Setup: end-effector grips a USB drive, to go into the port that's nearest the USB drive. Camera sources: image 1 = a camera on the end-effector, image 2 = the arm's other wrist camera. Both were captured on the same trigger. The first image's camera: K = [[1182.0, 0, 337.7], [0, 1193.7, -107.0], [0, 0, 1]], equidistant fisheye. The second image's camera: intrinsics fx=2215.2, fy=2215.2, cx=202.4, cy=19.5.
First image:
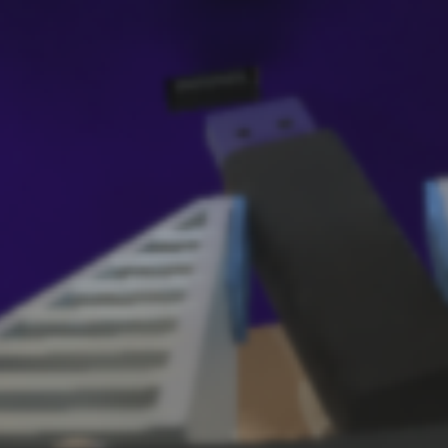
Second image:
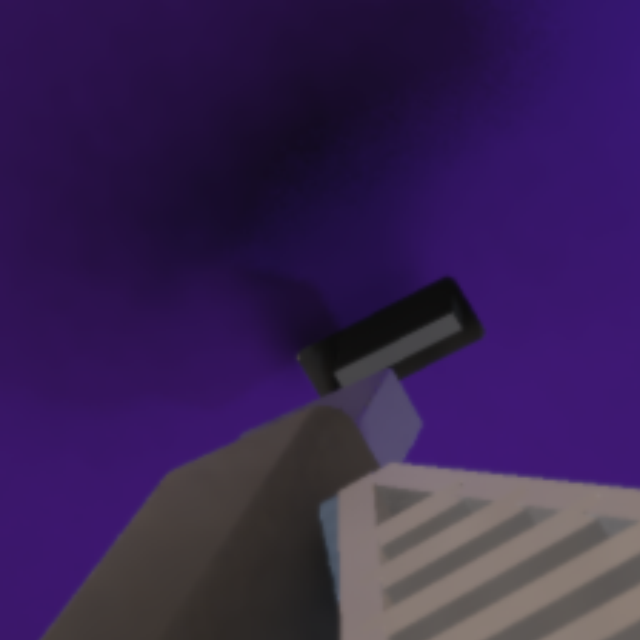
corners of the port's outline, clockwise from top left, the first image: (162, 78), (258, 65), (261, 101), (167, 113)
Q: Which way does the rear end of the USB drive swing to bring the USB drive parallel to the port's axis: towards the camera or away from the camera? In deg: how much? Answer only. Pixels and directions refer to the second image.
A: towards, 1°
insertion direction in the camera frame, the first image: [-0.19, -0.28, 0.94]
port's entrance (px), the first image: (212, 89)
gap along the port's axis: 0.0102 m
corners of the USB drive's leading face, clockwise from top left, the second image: (239, 434), (391, 365), (424, 424), (272, 491)
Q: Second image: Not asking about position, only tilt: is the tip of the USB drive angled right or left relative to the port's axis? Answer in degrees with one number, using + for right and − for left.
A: +10
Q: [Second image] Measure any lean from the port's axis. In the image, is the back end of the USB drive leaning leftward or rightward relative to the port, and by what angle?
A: Leftward, 10°
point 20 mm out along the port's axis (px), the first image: (228, 163)
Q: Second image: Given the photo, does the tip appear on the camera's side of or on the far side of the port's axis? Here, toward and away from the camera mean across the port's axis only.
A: far side
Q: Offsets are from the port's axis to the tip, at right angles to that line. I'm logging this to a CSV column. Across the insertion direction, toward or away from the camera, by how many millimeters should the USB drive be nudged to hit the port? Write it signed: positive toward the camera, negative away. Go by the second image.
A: 2.6
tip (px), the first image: (252, 120)
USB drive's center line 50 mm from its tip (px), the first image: (405, 389)
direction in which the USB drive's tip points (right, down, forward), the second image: [0.30, -0.22, 0.93]
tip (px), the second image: (330, 429)
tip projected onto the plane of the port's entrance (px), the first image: (243, 85)
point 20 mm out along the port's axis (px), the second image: (376, 462)
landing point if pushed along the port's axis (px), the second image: (340, 371)
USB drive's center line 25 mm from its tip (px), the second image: (222, 603)
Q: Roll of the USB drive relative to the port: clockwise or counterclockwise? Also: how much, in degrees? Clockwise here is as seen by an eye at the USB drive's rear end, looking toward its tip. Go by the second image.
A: 0°
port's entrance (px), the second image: (390, 344)
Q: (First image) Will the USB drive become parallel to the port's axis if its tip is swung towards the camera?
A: no
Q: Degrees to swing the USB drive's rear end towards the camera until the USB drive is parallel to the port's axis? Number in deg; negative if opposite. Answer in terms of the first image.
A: +6
